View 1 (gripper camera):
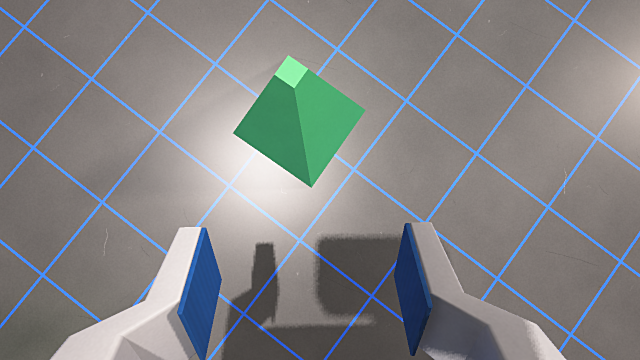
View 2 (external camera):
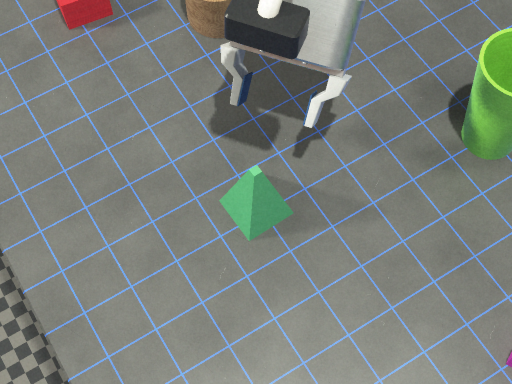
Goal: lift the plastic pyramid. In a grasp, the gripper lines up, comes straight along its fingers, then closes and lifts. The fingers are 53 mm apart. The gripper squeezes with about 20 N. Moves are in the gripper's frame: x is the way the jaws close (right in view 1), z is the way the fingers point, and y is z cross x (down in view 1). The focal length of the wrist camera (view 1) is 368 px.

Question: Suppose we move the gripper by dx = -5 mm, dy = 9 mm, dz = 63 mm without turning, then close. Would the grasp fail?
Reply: Yes
